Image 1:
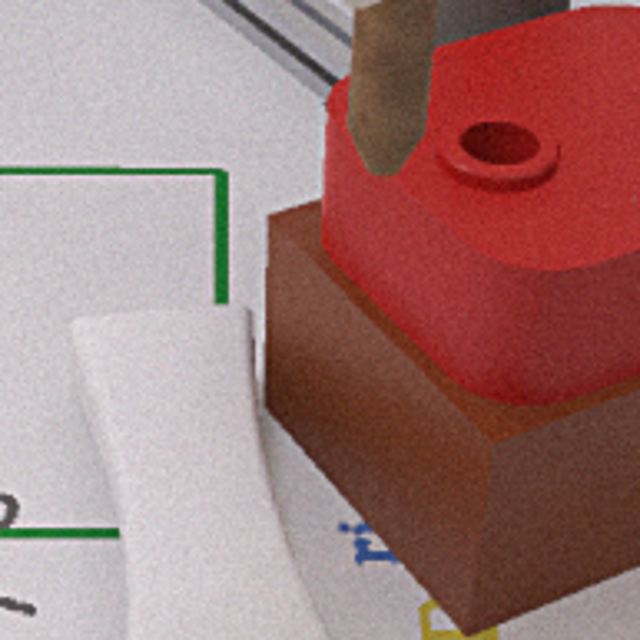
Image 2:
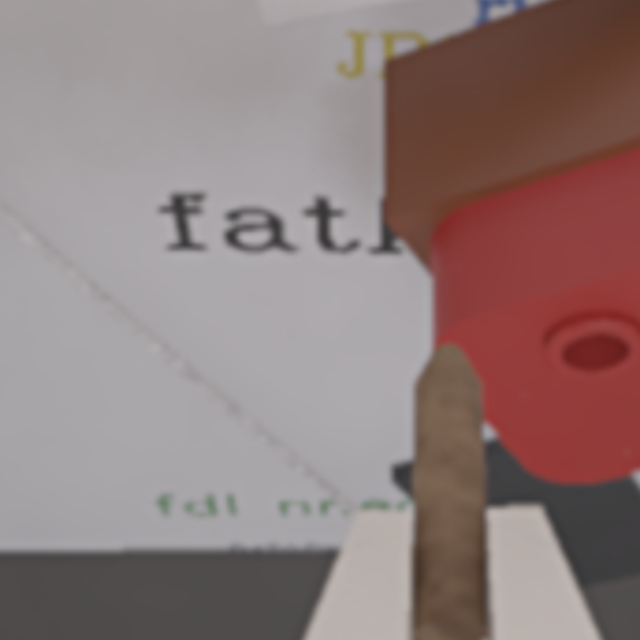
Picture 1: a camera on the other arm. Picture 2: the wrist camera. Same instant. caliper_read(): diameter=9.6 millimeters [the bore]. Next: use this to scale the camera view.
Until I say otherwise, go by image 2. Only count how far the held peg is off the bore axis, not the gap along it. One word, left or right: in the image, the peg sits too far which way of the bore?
left
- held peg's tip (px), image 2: (447, 352)
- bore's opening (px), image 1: (499, 143)
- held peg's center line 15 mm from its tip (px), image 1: (393, 40)
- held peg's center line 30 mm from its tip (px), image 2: (450, 582)
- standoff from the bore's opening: 11 mm
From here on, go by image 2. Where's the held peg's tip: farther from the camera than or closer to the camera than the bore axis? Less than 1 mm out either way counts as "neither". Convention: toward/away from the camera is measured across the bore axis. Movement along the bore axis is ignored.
closer
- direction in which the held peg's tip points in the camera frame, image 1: [-0.03, 0.69, 0.72]
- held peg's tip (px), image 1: (383, 166)
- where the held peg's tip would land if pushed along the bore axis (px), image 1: (377, 249)
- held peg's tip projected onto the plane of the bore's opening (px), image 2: (444, 283)
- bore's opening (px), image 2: (595, 353)
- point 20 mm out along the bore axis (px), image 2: (609, 481)
